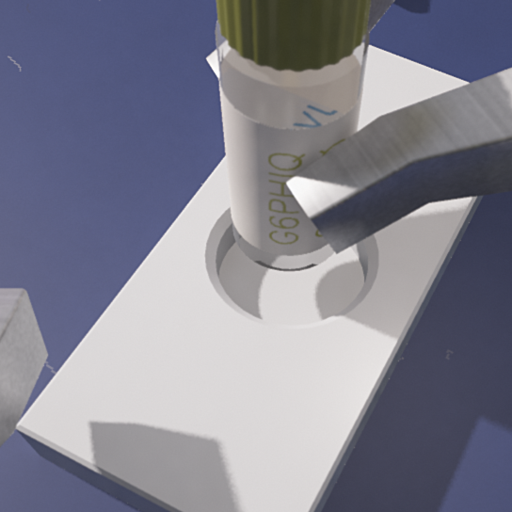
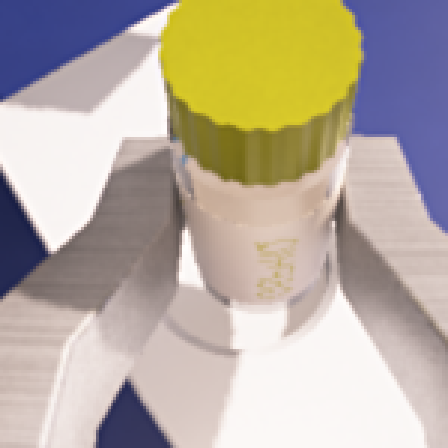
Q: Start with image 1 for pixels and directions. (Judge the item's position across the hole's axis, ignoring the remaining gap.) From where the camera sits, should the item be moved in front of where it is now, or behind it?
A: in front

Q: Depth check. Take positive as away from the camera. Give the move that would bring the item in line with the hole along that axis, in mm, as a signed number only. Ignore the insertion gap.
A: -3.0

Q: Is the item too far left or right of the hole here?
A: left

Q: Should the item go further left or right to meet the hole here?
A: right

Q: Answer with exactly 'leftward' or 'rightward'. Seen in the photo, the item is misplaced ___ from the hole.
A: leftward
